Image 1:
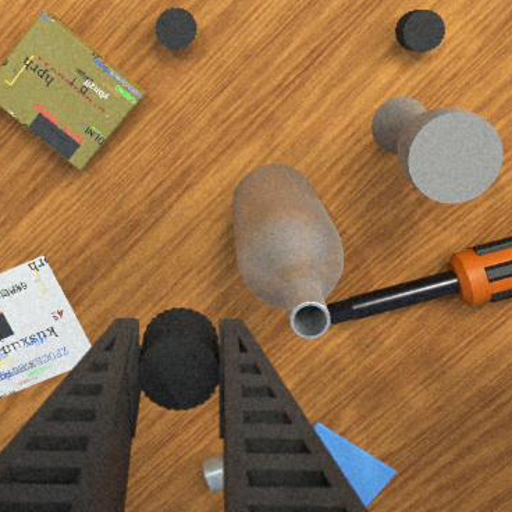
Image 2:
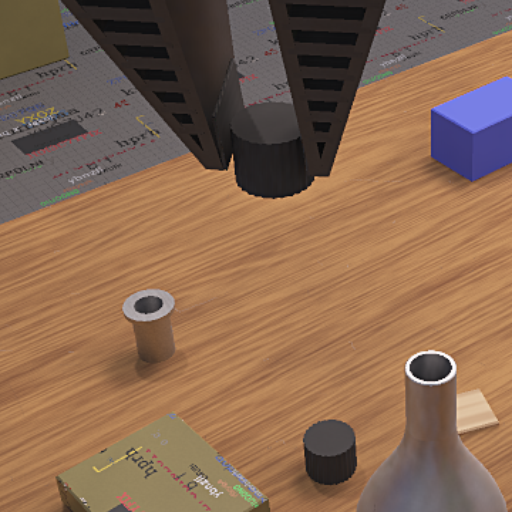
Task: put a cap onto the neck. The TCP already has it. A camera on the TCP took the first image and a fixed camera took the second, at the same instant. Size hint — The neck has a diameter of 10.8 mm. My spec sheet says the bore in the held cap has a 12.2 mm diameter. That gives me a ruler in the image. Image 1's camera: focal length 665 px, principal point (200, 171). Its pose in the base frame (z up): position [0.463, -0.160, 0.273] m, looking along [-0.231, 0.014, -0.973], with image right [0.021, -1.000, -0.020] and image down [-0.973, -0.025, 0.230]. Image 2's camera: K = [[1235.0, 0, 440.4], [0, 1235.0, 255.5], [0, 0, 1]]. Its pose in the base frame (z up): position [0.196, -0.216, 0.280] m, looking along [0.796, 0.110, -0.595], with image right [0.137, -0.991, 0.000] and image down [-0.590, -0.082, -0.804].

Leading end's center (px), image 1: (180, 342)
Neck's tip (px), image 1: (310, 320)
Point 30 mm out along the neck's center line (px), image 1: (329, 381)
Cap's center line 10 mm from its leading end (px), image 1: (179, 367)
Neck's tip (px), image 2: (430, 367)
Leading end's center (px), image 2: (275, 176)
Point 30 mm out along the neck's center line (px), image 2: (430, 249)
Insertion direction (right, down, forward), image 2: [0.00, 0.80, 0.60]
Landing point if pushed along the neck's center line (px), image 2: (288, 317)
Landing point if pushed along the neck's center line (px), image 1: (187, 275)

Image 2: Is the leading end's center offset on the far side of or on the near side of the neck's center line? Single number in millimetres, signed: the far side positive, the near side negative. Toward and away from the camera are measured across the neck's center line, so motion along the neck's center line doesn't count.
19

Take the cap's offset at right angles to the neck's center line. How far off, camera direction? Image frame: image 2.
19 mm too far from the camera.

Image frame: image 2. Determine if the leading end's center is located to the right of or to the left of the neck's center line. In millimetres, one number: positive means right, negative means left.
-29

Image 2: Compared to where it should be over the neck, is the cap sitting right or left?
left

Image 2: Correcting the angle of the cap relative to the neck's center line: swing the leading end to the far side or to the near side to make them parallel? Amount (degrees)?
Near side, 1°

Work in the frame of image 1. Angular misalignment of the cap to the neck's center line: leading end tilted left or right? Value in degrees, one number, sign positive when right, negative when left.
-1

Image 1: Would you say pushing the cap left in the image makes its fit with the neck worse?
Yes

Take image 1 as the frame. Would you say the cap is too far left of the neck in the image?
Yes
